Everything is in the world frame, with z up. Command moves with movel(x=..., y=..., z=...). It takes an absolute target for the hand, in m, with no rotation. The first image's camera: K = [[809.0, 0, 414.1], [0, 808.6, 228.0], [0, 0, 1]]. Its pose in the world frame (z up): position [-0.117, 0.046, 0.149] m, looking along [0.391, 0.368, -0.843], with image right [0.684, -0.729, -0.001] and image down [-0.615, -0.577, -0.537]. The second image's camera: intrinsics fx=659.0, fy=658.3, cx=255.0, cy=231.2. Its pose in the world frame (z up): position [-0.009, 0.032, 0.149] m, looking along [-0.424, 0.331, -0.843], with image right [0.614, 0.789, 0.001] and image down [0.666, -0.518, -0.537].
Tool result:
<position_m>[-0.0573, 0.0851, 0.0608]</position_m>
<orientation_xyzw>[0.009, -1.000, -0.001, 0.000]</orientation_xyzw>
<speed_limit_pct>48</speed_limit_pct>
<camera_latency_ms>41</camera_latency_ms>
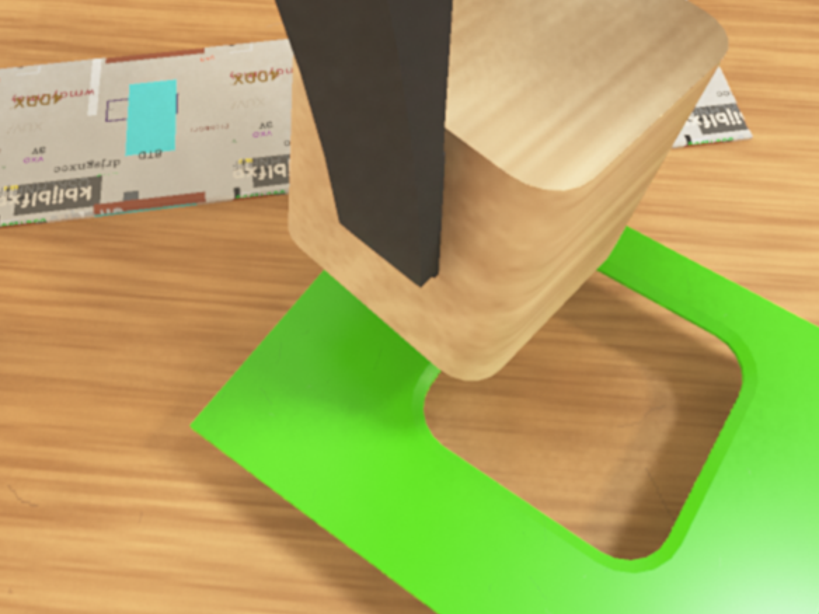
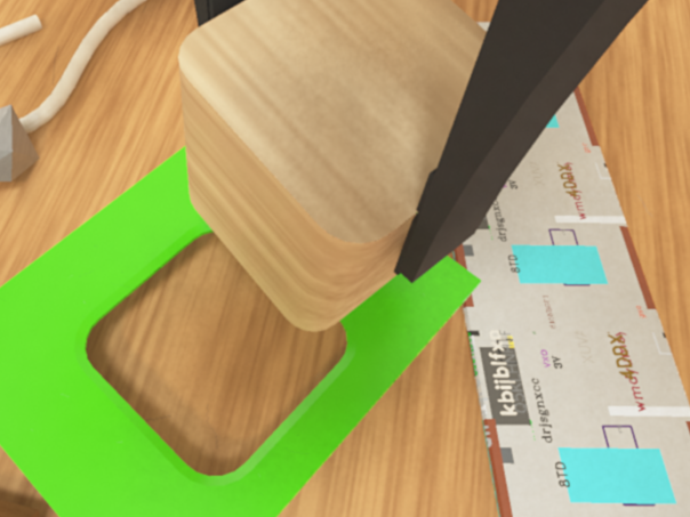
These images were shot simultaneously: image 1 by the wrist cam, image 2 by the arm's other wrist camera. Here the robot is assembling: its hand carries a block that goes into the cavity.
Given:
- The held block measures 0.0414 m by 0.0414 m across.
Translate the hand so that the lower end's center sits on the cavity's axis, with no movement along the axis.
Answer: movel(x=-0.0548, y=0.0560, z=0.0608)
